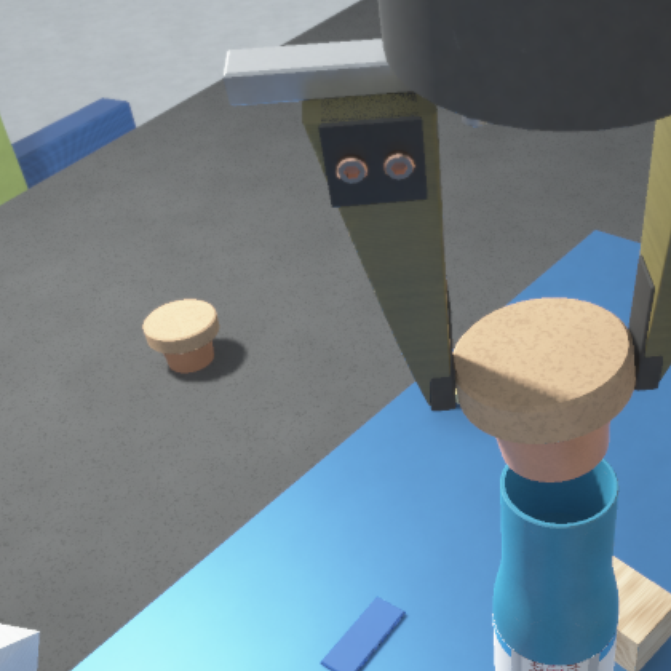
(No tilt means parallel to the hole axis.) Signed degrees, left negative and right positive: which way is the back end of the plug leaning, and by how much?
-7°

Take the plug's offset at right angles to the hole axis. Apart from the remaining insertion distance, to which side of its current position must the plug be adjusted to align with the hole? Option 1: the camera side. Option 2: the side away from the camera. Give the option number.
2

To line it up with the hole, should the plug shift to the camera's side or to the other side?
the other side

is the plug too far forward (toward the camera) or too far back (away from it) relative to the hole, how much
too far forward, 13.1 mm

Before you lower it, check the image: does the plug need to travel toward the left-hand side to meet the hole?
No

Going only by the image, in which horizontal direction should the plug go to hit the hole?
Rightward
